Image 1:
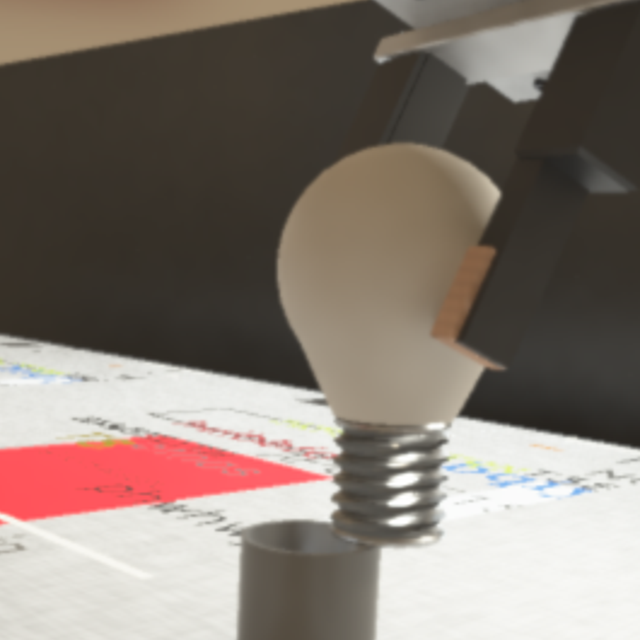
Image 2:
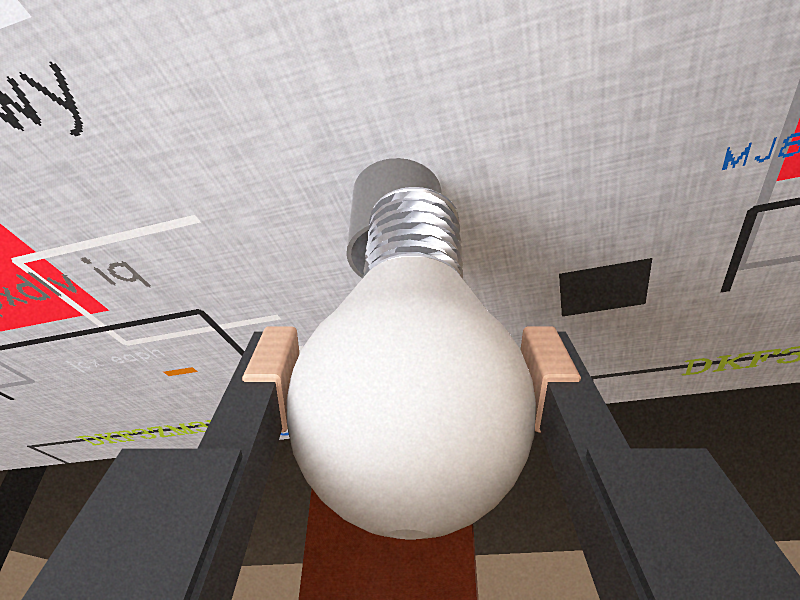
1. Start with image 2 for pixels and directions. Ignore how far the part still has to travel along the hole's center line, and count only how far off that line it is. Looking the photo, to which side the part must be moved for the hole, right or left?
Left
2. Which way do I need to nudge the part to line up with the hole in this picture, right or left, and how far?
Left, 5.4 mm
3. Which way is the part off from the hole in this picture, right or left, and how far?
Right, 5.4 mm
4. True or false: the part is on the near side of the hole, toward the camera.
True
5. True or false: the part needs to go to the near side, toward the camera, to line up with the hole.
False
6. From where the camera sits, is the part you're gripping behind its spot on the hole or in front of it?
In front
